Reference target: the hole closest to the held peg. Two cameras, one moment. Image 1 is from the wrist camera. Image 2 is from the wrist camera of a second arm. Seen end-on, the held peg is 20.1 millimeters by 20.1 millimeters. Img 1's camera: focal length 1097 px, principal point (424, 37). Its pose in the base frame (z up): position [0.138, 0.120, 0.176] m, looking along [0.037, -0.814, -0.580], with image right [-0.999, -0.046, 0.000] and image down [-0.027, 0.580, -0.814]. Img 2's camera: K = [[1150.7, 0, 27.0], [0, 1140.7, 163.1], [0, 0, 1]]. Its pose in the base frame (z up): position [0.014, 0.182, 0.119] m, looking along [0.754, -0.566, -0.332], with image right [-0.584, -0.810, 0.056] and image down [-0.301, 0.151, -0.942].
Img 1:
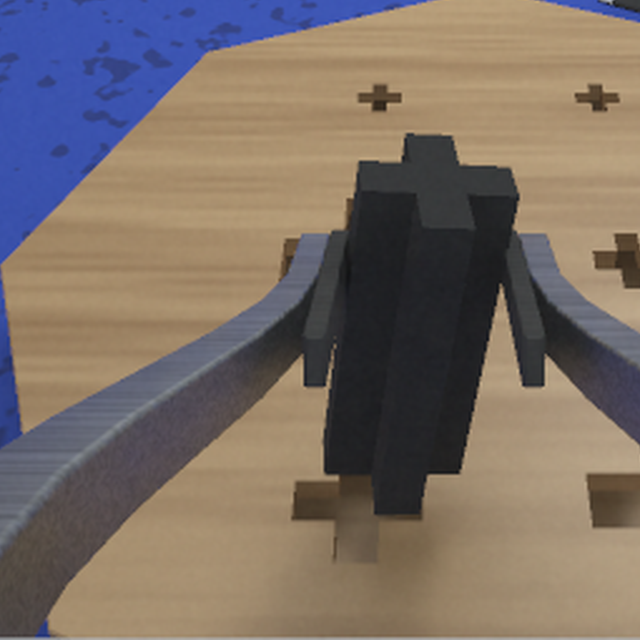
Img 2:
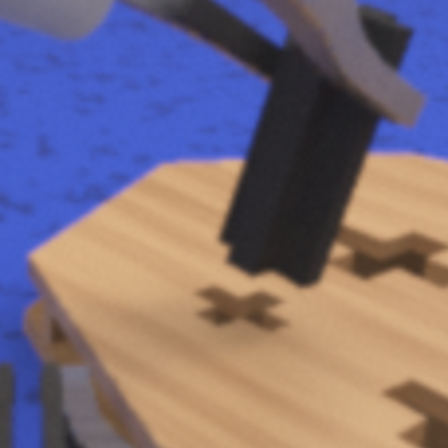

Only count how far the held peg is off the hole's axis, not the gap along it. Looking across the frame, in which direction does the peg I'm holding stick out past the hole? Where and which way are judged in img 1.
To the right.

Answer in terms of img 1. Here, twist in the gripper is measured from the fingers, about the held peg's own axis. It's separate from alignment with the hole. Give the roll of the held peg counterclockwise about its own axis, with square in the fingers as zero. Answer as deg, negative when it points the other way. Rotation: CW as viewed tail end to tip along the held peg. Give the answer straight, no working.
6.7

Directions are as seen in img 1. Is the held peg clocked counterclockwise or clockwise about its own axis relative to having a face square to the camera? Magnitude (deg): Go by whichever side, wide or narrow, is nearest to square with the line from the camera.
Counterclockwise, 13.0°

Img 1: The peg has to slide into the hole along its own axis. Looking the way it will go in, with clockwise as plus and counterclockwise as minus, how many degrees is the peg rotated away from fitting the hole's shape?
-6.2°

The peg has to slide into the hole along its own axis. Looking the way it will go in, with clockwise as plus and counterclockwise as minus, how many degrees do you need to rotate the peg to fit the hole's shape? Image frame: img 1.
+6.2°

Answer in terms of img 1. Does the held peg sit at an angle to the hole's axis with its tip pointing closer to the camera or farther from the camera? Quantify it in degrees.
Closer, 6.7°

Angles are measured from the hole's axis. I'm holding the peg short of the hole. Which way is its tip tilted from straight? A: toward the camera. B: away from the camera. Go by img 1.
A

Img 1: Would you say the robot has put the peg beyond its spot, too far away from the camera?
No

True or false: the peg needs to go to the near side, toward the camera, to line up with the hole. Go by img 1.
False
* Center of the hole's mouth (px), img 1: (358, 500)
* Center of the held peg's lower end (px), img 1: (391, 457)
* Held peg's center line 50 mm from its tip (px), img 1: (437, 185)
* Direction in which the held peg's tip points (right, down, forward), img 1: [-0.13, 0.87, 0.47]
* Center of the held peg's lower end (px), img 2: (267, 262)
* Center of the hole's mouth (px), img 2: (240, 307)
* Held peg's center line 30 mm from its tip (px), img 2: (318, 118)
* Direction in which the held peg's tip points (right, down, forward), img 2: [-0.24, 0.91, 0.35]
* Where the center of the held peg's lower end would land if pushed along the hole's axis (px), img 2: (259, 318)
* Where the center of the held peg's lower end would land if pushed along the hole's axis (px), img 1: (392, 503)

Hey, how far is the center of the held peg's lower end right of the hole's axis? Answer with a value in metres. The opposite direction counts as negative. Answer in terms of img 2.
0.0039

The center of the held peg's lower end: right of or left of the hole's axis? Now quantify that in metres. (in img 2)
Right, 0.0039 m
